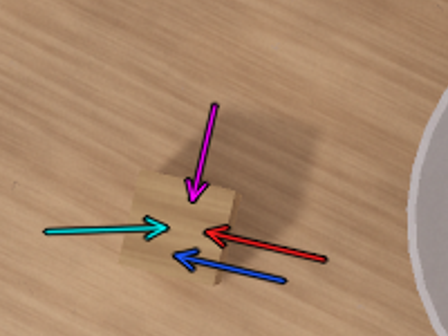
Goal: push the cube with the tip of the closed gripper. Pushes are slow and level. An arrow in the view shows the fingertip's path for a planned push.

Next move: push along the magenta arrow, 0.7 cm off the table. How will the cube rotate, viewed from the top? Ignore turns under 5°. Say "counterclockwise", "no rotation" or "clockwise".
no rotation
